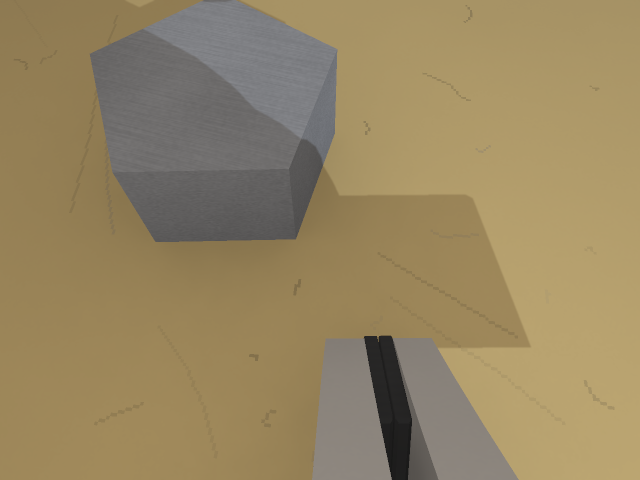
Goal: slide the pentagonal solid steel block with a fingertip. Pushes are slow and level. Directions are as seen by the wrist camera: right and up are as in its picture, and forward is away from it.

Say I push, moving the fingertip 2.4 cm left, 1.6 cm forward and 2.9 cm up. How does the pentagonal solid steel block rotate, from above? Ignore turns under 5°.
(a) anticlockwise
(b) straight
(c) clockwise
b
